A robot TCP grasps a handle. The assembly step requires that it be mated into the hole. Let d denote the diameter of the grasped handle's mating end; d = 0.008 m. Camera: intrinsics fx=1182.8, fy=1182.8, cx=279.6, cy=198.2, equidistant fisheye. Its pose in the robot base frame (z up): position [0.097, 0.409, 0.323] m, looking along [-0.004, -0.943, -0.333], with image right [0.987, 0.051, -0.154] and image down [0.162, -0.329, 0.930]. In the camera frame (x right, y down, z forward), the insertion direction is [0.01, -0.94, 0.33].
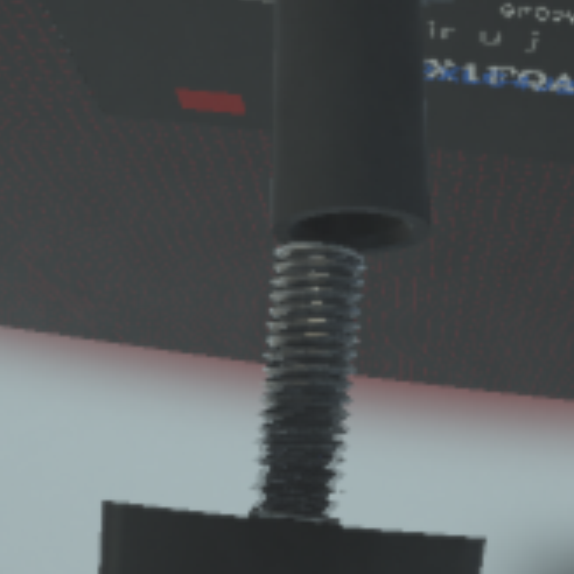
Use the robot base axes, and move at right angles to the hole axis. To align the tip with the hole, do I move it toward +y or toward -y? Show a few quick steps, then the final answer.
Move to the right ≈ 2.6 mm, along [0.99, 0.10, -0.14]
Move further from the camera ≈ -3.9 mm, along [0.10, -1.00, -0.02]
y: 2.6 × 0.1 + -3.9 × -1.0 = 4.2 mm
=> +y
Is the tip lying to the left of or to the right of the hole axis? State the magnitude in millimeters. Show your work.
Tip at (320, 252), hole at (351, 232)
Gap along the axis ≈ 0.6 mm
Pushed straight in, it lands at (320, 245)
Its miss has a component of 30.6 px to the left
Scale that way ≈ 11.82 px/mm
Offset = 30.6 / 11.82 = 2.6 mm
=> Left, 2.6 mm
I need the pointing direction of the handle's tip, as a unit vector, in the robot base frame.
[-0.06, 0.07, -1.00]
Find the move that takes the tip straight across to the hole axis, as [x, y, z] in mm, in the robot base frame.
[2.2, 4.1, -0.3]
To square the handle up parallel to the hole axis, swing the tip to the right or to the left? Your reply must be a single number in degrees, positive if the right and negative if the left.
-5
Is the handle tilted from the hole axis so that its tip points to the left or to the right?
Right
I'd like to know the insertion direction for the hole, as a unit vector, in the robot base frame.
[-0.14, 0.00, -0.99]
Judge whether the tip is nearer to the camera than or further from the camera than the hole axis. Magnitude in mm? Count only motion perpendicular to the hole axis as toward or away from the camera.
Further, 3.9 mm
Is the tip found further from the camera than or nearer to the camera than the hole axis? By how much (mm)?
Further, 3.9 mm
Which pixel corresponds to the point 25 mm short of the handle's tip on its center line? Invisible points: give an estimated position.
(291, 544)
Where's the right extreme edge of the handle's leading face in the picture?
(364, 255)
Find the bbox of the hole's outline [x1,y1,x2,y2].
[300, 216, 402, 246]
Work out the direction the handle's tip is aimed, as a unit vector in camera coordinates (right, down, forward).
[0.10, -0.96, 0.27]
